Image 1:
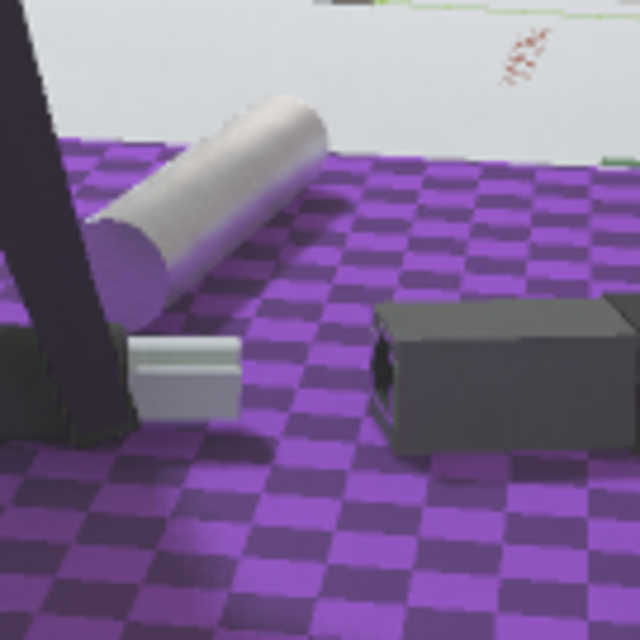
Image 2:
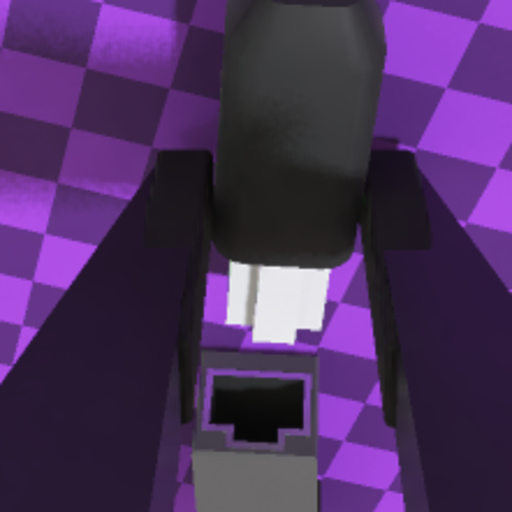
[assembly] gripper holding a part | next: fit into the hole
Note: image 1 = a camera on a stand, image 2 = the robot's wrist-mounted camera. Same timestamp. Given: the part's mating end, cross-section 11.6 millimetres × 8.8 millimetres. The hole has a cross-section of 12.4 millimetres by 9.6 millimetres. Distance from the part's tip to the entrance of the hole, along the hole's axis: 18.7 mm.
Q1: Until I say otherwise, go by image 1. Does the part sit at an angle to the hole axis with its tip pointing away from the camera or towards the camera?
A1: towards

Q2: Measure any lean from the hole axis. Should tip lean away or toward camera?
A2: away

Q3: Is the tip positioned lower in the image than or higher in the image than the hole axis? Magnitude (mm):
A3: lower, 0.2 mm

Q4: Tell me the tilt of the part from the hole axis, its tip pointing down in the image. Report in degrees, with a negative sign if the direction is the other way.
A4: 1

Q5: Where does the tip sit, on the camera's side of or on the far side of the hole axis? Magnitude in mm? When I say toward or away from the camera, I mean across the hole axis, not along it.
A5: far side, 2.5 mm

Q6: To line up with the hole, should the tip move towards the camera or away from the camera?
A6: towards
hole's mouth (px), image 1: (382, 377)
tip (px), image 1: (239, 382)
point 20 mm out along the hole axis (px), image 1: (232, 381)
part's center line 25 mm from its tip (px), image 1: (49, 383)
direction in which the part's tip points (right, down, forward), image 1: [1.00, 0.00, 0.04]
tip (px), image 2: (273, 306)
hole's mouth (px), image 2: (257, 401)
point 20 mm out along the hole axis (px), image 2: (254, 305)
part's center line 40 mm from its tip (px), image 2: (300, 63)
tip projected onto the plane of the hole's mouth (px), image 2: (274, 395)
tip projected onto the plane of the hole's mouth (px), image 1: (378, 378)
